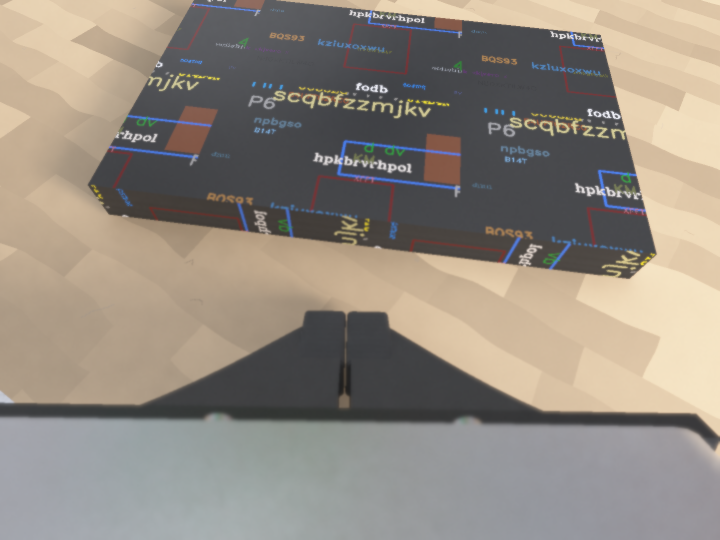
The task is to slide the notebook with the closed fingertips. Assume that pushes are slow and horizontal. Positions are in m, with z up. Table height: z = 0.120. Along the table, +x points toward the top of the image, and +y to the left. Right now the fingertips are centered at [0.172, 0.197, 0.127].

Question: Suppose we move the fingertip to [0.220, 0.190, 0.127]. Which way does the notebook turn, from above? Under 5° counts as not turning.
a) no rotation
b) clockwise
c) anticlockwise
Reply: a

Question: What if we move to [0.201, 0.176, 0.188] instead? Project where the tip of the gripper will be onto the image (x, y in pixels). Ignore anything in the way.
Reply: [487, 15]

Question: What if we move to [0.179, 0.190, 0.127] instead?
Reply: [374, 304]

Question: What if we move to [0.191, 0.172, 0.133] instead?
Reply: [445, 251]

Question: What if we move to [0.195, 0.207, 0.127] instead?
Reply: [313, 247]
